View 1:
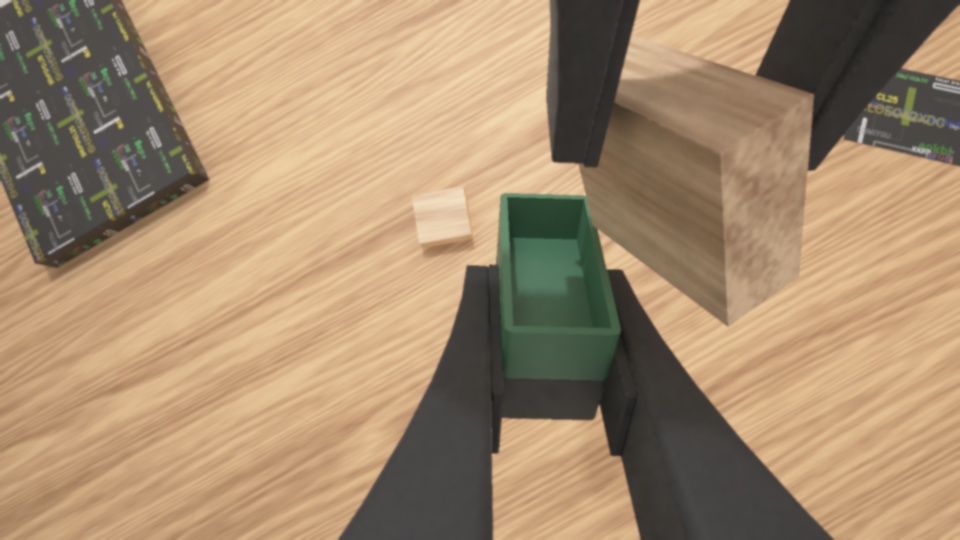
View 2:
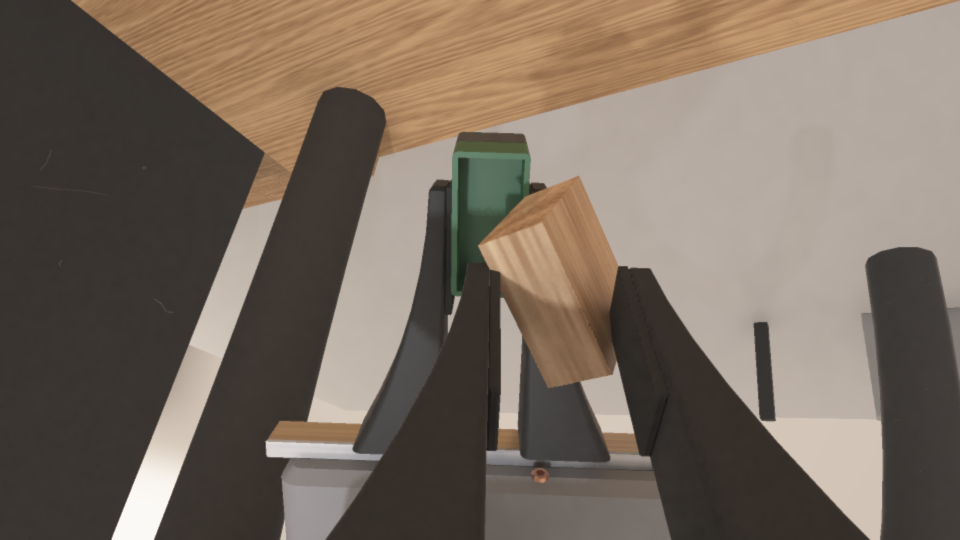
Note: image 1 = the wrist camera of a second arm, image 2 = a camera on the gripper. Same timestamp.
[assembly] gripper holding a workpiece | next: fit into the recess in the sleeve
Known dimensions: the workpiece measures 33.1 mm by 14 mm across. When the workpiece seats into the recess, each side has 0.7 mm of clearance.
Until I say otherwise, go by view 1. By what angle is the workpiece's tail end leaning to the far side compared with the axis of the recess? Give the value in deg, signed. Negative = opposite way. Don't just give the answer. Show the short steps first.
If it were straight, the workpiece would be seen about 53° from end-on
It's seen about 45° from end-on
Its tail end leans 53 - 45 = 8° to the near side, so its leading end points to the far side
Final answer: -8
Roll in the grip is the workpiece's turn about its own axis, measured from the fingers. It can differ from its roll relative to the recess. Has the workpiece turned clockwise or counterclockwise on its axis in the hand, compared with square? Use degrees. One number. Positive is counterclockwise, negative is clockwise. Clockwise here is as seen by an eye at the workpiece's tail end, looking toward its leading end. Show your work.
Across its leading end, its midline runs from (652, 270) to (716, 227)
Square in the fingers, that would run from (643, 257) to (727, 239)
So it's rolled about 29° counterclockwise
Final answer: 29
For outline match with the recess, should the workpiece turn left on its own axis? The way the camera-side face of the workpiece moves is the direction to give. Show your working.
Across its leading end, its midline runs from (652, 270) to (716, 227)
Matched to the recess, that would run from (643, 258) to (727, 239)
So it's rolled about 29° right
Final answer: yes
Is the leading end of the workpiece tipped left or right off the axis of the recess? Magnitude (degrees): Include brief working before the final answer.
Leading end at (684, 249)
30 mm back along its center line: (668, 93)
If it were straight, that would be at (743, 81)
The difference has a component of 70.8 px left
At about 7.67 px/mm, that's 70.8 / 7.67 = 9.2 mm
Its tail end leans asin(9.2 / 30) = 18° that way, so its leading end points right
Final answer: 18° right
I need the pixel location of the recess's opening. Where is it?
(553, 254)
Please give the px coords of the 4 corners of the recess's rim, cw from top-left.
(507, 196), (584, 199), (611, 328), (513, 325)
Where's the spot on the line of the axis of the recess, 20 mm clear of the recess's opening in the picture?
(567, 157)
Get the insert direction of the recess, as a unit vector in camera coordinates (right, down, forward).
[-0.03, 0.74, 0.67]
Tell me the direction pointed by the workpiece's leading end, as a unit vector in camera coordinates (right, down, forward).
[0.31, 0.69, 0.66]
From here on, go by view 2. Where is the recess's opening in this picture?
(489, 228)
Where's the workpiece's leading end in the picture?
(579, 249)
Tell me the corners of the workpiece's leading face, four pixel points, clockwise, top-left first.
(525, 196), (579, 175), (634, 301), (580, 315)
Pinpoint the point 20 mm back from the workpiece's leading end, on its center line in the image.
(559, 285)
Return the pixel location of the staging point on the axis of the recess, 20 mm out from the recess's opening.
(488, 261)
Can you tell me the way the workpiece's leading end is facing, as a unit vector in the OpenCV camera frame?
[0.36, -0.40, 0.85]
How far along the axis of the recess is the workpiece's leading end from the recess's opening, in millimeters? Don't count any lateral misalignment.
4.5 mm
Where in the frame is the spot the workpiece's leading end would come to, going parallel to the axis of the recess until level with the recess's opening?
(577, 242)
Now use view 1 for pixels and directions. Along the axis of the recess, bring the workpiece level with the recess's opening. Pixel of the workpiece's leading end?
(678, 268)
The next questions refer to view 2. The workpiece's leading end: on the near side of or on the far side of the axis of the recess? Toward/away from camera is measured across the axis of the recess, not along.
far side
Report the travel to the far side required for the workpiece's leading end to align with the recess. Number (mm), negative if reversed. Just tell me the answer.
-7.5
